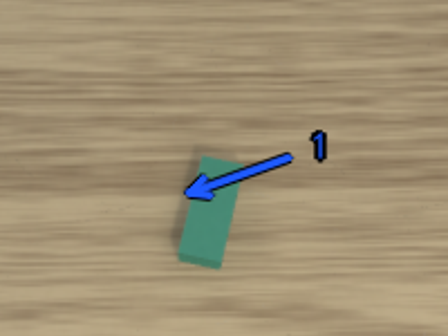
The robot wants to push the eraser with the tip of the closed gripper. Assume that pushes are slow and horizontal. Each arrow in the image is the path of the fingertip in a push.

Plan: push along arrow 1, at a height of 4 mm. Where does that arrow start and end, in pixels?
From (288, 157) to (190, 192)

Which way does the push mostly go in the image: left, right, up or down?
left

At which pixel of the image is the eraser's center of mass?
(211, 212)

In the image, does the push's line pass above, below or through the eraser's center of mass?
Above it

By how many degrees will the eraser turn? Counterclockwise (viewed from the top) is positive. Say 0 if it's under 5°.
51
